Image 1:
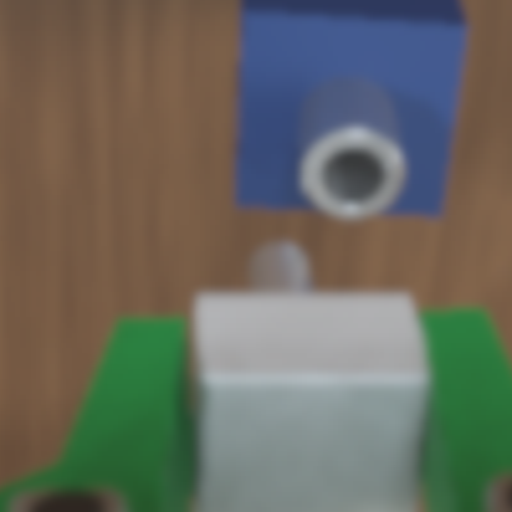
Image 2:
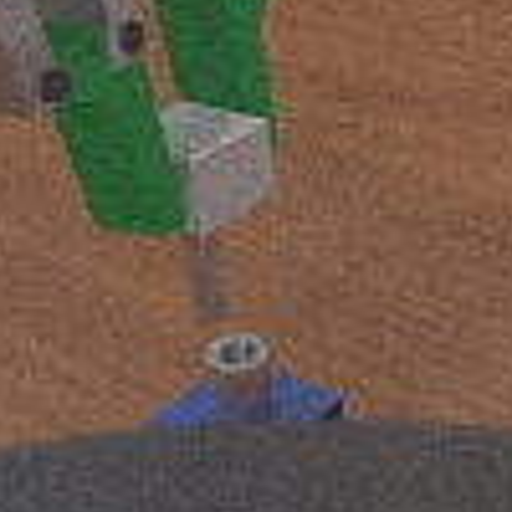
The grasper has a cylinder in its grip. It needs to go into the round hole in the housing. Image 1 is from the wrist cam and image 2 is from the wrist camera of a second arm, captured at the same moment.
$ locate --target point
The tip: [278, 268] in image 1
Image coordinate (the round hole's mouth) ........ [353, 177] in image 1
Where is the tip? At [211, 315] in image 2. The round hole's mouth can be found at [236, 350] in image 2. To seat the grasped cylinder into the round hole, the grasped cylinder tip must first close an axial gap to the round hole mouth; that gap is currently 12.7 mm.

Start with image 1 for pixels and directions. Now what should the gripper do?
Swing the cylinder's tail end 5° left and 4° away from the camera, pivoting on its tip. Move the cylinder 7.8 mm right and 2.2 mm toward the camera. Then push it straight in.
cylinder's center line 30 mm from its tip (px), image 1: [310, 457]
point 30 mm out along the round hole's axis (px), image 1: [370, 354]
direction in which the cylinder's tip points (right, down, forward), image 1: [-0.16, -0.51, 0.84]
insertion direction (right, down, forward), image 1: [-0.08, -0.57, 0.82]
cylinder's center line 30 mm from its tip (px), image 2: [187, 140]
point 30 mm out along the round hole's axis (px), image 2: [216, 195]
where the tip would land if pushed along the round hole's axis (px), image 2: [221, 380]
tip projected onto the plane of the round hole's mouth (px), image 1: [277, 200]
